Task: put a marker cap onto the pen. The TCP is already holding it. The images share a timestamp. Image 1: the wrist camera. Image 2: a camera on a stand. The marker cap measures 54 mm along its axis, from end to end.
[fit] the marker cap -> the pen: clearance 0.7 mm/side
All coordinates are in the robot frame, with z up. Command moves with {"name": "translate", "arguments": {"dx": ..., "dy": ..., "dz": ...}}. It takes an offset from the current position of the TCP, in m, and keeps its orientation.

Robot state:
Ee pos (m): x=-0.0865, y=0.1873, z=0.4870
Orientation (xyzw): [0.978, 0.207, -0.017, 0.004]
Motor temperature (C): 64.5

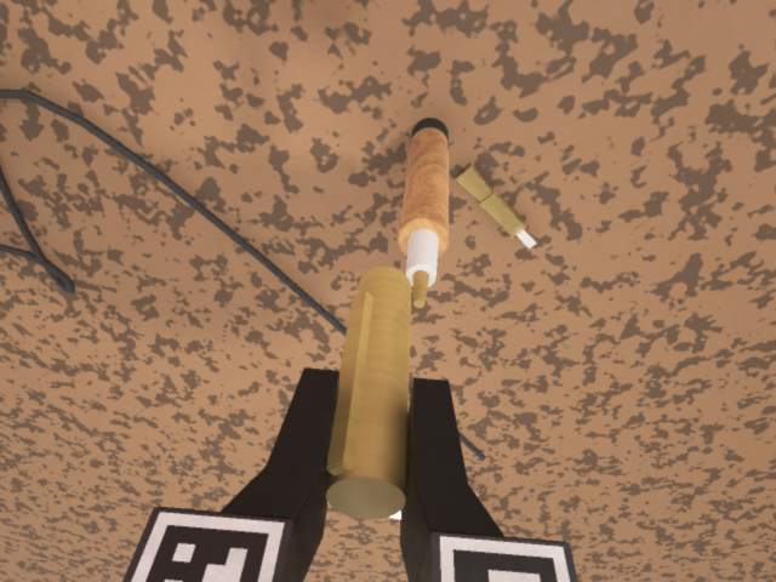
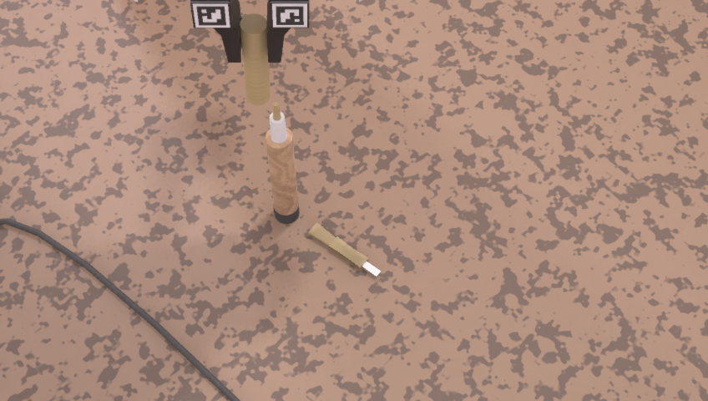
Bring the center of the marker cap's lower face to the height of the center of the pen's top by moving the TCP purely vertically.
{"name": "translate", "arguments": {"dx": 0.0000, "dy": 0.0000, "dz": -0.0010}}
